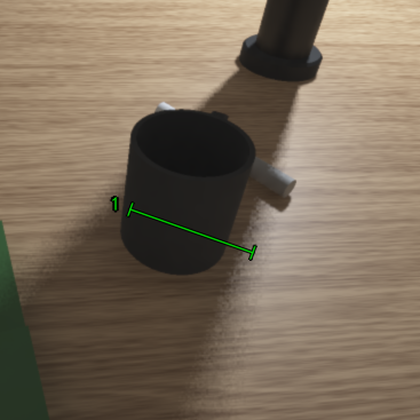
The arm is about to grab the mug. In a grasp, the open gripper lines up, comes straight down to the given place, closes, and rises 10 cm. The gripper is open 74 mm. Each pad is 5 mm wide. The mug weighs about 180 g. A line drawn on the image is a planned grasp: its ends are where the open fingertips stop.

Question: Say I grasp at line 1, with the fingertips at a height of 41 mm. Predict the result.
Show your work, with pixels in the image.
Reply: Open fingertips: (130, 209) and (252, 252)
Way in: a finger hits the mug at (138, 155).
Answer: A finger hits the mug on the way in.
